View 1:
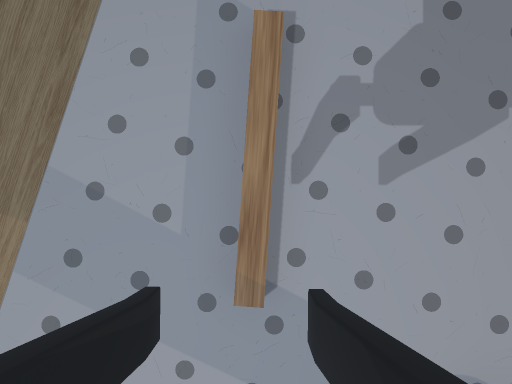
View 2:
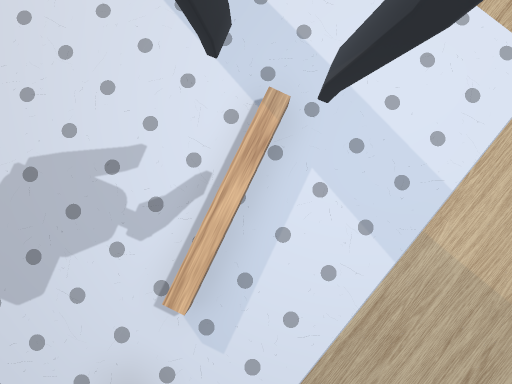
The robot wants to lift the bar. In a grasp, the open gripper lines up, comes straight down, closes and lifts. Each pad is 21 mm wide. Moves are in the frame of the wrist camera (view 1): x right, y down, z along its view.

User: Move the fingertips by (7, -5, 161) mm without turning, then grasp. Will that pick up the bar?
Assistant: Yes

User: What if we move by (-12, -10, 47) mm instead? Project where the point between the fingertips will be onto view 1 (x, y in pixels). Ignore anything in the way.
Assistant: (215, 265)

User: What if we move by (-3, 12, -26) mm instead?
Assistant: (220, 380)

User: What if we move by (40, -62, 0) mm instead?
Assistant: (338, 152)

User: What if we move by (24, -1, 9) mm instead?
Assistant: (293, 303)
